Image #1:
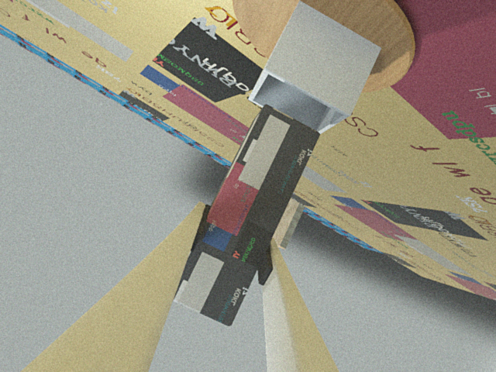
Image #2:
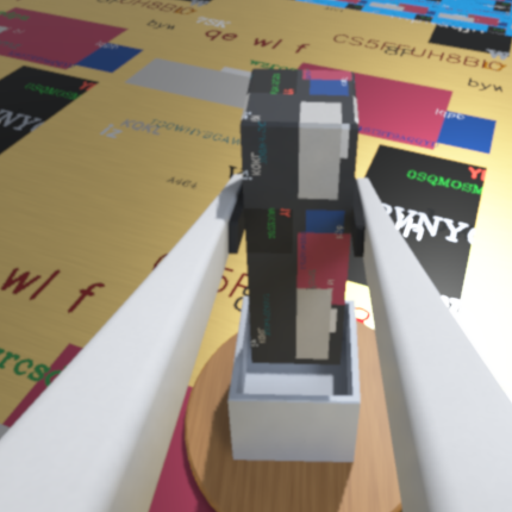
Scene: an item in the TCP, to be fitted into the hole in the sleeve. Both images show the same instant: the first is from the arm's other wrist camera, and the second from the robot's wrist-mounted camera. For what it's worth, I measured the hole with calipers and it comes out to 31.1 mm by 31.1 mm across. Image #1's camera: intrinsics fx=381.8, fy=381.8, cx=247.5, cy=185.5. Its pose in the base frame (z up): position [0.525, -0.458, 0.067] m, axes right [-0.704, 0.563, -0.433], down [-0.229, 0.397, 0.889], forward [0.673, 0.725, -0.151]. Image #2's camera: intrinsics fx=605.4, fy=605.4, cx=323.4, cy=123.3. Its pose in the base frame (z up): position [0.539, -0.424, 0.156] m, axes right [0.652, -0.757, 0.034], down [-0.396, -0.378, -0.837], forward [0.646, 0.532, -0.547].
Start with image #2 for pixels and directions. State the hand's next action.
It's lined up and straight, so push it straight in.

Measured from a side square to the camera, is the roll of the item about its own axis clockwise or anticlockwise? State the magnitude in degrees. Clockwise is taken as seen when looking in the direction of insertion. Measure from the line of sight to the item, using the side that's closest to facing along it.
Clockwise, 1°
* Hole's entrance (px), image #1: [294, 107]
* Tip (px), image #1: [285, 125]
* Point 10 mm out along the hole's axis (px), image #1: [283, 129]
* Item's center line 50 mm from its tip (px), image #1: [228, 242]
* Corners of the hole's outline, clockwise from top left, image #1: [268, 73], [343, 115], [314, 133], [252, 100]
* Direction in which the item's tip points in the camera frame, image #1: [0.43, -0.89, 0.15]
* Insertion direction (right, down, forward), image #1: [0.43, -0.89, 0.15]
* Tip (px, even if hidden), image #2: [297, 329]
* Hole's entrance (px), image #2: [297, 344]
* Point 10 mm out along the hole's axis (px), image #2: [297, 321]
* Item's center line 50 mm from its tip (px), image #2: [300, 188]
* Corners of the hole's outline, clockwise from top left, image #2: [248, 300], [349, 303], [353, 396], [236, 393]
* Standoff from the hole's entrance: 9 mm
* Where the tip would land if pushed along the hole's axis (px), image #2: [297, 349]
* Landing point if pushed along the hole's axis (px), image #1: [294, 105]
